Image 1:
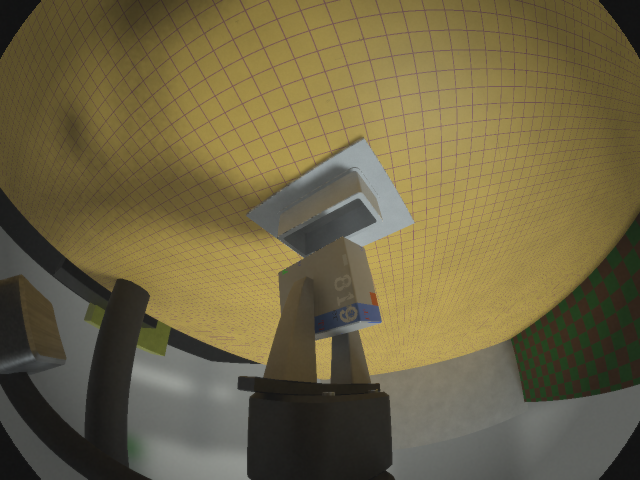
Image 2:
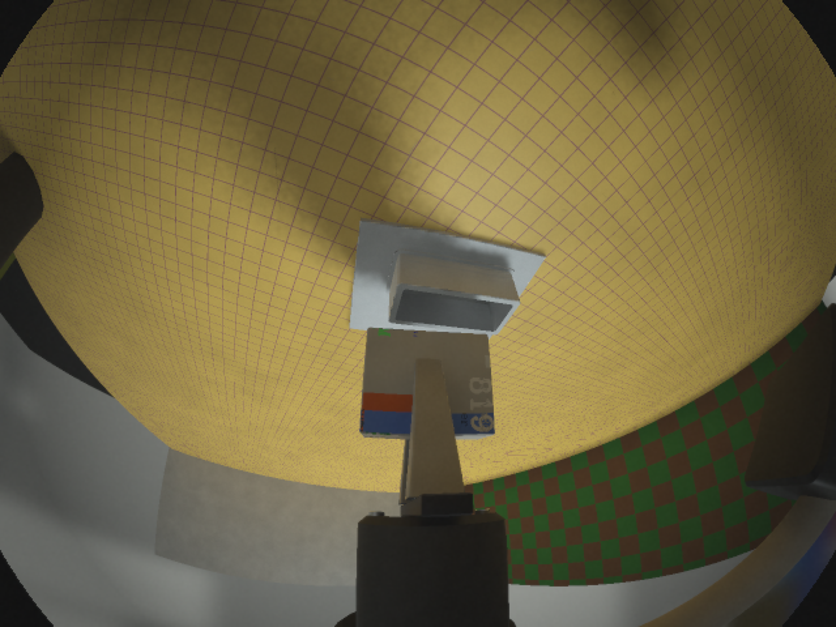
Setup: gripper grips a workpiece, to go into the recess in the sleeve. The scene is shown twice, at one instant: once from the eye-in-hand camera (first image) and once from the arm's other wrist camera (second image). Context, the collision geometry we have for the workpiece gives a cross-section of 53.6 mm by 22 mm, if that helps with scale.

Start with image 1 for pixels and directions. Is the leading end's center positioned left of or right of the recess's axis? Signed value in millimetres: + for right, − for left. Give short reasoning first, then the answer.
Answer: Leading end at (318, 260), recess at (328, 230)
Gap along the axis ≈ 13.0 mm
Pushed straight in, it lands at (318, 244)
Its miss has a component of 10.8 px left
Scale that way ≈ 1.61 px/mm
Offset = 10.8 / 1.61 = 6.7 mm
So: -6.7

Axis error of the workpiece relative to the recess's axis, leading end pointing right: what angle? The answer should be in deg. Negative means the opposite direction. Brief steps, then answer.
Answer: Leading end at (318, 260)
30 mm back along its center line: (326, 308)
If it were straight, that would be at (320, 306)
The difference has a component of 5.8 px right
At about 1.83 px/mm, that's 5.8 / 1.83 = 3.2 mm
Its tail end leans asin(3.2 / 30) = 6° that way, so its leading end points left
So: -6

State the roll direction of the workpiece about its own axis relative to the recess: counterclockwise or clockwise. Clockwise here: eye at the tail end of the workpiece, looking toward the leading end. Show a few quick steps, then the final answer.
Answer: Across its leading end, its midline runs from (290, 275) to (353, 242)
Matched to the recess, that would run from (287, 274) to (356, 244)
So it's rolled about 7° counterclockwise
So: counterclockwise

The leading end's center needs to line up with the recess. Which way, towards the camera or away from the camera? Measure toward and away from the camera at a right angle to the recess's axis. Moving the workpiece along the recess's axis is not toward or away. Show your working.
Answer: Image 1: leading end at (318, 260), recess at (328, 230)
Image 2: leading end at (426, 340), recess at (454, 312)
Let g be the gap along the axis, d the offset away from image 1's camera, and s the offset to the right in image 1
s ≈ -6.7 mm
In image 1 it looks 18.2 mm out along the axis: 0.74 g + 0.67 d + 0.02 s = 18.2
In image 2 it looks -14.6 mm across the axis (right is positive): -0.84 d + 0.54 s = -14.6
Solving: g = 12.9 mm, d = 13.1 mm
So: towards

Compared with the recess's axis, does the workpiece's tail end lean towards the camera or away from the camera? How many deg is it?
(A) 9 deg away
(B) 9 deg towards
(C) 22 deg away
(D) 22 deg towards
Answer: A
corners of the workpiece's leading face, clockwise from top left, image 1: (278, 272), (342, 236), (363, 247), (301, 278)
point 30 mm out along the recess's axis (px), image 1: (331, 273)
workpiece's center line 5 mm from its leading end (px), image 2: (426, 350)
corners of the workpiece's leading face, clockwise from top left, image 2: (368, 327), (487, 334), (474, 350), (370, 345)
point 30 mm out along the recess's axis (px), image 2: (461, 367)
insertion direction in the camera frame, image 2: [-0.03, -0.78, 0.62]
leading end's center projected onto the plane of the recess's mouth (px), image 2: (425, 318)

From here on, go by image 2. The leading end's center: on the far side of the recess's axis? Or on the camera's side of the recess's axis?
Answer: far side
